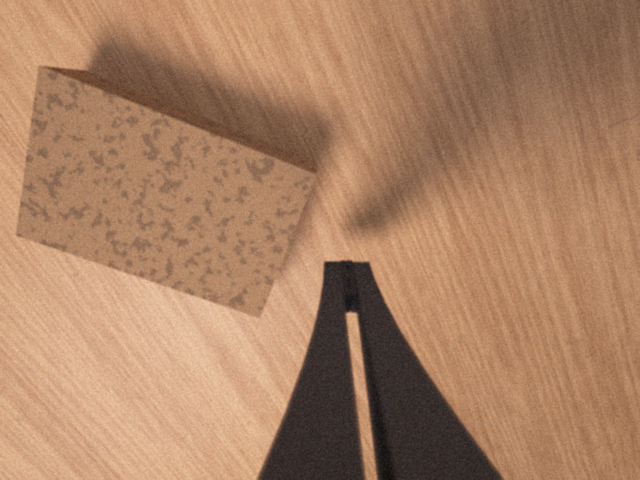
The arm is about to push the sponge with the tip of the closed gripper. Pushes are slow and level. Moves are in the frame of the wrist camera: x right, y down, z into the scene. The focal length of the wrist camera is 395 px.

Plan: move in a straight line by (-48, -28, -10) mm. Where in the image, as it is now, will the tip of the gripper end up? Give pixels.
(220, 195)

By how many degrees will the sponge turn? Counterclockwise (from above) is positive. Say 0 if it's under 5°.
11

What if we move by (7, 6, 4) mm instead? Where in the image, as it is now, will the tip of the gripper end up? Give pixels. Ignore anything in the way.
(363, 281)

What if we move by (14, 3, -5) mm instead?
(382, 276)
